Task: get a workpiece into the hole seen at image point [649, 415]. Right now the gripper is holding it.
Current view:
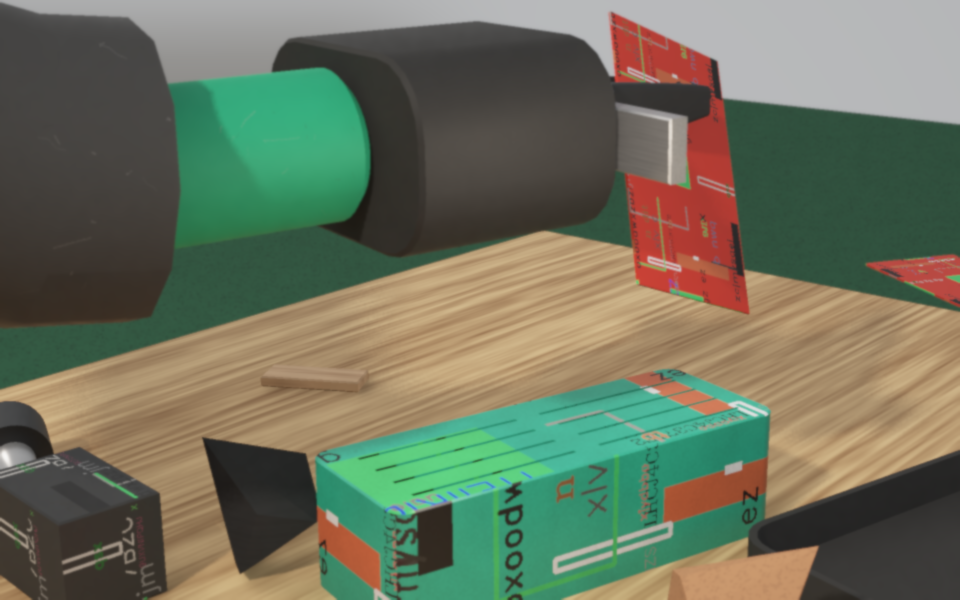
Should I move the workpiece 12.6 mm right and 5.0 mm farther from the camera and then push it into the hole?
No. That move goes the wrong way. Swing the workpiece's top 7.8° right and 32.9° closer to the camera, pivoting on its tip. Turn it 13.1° clockwise, as seen from its top. Shift the workpiece 12.6 mm left and 5.0 mm farther from the camera. Then push it straight in.

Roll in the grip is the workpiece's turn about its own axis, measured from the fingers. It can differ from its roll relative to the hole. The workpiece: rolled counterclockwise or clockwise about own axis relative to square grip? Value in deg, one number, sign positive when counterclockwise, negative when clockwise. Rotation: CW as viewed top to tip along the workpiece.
8.6
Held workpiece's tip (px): [695, 300]
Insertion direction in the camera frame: [0.01, 0.96, 0.28]
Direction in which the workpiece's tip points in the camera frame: [0.07, 0.95, -0.29]
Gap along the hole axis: 38.8 mm
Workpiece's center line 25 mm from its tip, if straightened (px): [698, 217]
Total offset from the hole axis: 13.5 mm
